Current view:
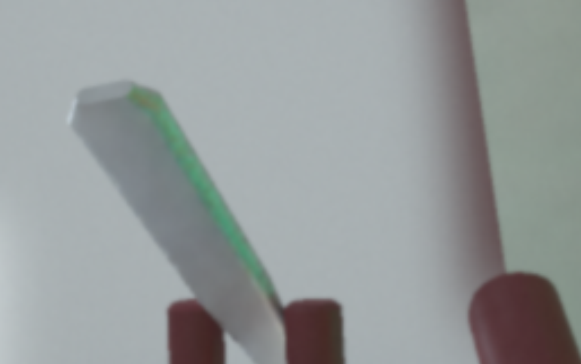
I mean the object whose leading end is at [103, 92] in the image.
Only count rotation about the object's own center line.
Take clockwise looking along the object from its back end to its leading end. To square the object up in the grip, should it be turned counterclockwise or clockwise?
counterclockwise
